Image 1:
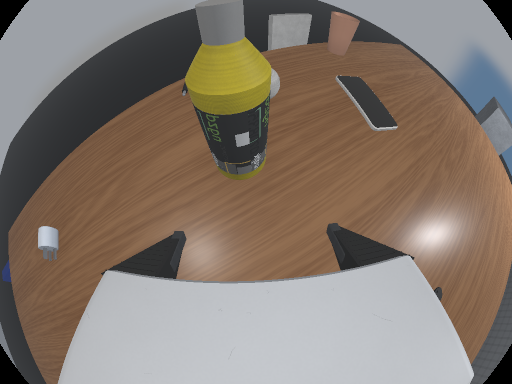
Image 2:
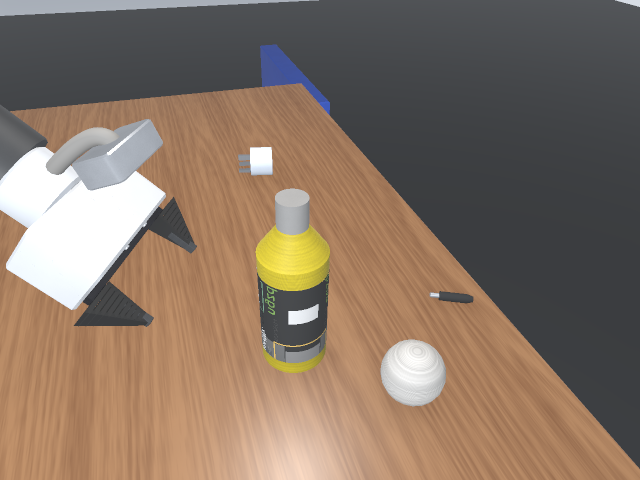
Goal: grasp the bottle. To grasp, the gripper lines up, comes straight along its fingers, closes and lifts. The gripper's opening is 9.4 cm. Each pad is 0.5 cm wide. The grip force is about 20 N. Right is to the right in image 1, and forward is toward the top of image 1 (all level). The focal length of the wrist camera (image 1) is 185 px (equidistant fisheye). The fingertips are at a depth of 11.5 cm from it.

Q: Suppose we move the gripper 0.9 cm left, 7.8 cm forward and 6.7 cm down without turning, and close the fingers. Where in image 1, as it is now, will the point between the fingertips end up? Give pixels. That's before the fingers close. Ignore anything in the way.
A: [248, 172]

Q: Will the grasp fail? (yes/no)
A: yes

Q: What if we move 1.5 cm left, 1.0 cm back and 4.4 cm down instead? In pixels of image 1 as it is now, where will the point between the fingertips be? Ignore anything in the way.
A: [239, 251]

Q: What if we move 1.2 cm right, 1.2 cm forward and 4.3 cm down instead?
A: [270, 226]

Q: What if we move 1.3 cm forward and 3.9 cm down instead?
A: [256, 224]

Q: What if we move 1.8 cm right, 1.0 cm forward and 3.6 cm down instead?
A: [277, 227]
